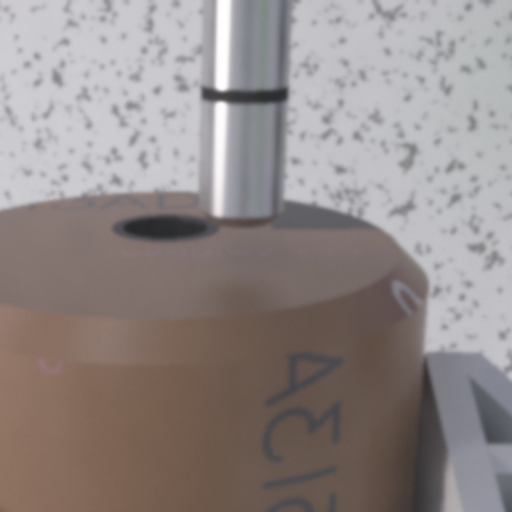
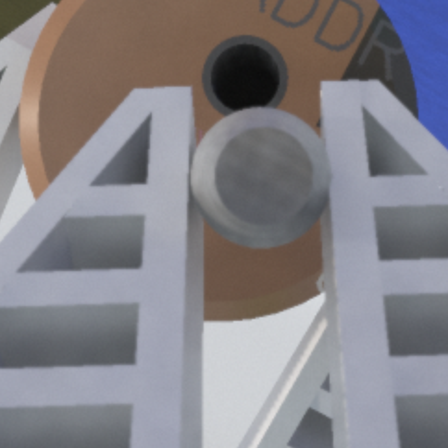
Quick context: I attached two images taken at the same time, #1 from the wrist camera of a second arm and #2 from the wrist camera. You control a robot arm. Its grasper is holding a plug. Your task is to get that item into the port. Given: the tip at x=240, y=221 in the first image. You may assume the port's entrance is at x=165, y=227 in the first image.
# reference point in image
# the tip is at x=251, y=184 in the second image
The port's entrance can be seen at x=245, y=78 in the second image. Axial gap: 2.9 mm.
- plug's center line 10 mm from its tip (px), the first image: x=245, y=84
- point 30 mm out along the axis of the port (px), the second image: x=238, y=55
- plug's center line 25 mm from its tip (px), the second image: x=255, y=181
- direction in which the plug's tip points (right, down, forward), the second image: [-0.01, -0.01, 1.00]
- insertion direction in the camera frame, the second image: [0.02, -0.03, 1.00]
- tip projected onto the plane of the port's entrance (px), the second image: x=251, y=183
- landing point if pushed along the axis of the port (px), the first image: x=239, y=258

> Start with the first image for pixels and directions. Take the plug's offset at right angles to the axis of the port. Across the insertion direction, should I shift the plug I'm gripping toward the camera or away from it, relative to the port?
I should shift it away from the camera.

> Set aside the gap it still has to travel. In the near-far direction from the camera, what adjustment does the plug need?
Move it farther from the camera.

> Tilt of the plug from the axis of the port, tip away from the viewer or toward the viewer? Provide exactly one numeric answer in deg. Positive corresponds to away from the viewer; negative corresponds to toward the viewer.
-2

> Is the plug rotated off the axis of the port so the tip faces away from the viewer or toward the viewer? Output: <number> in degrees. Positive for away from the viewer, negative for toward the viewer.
-2

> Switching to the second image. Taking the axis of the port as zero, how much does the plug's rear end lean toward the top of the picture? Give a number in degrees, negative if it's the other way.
1

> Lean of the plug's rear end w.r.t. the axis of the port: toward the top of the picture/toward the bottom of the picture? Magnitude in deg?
1 degree up
